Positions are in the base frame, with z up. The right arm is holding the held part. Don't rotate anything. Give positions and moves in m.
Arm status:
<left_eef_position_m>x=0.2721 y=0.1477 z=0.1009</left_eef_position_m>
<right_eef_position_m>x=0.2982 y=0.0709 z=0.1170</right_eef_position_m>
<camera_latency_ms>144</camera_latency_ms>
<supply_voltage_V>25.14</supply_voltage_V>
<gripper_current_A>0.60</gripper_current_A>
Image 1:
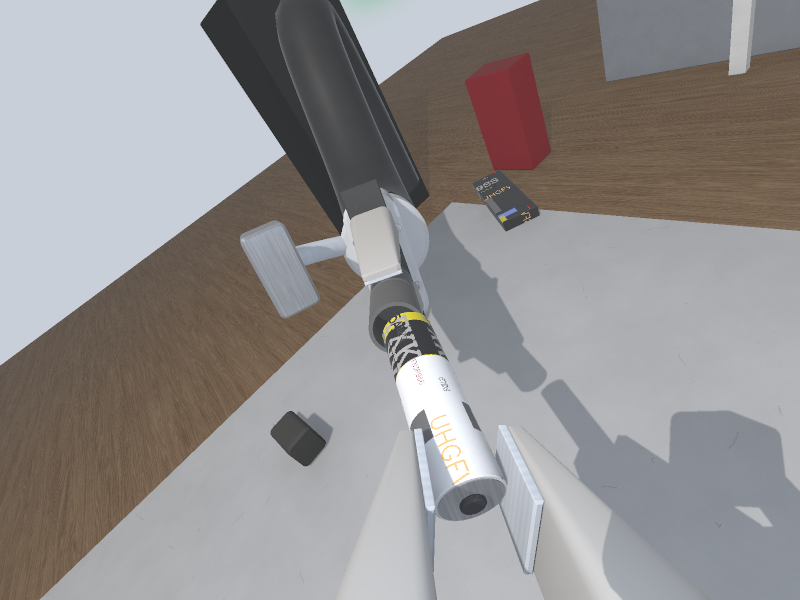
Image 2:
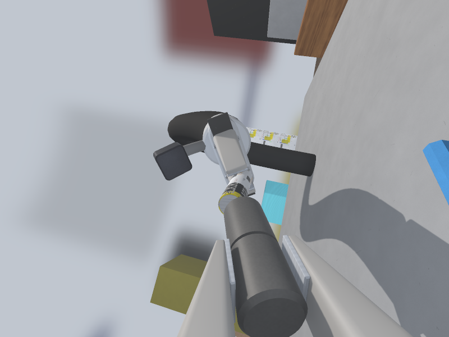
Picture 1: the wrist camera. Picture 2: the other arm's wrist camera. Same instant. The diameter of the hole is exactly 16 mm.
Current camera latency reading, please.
144 ms
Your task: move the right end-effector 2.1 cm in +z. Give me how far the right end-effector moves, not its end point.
x=0.0000 y=0.0000 z=0.0210
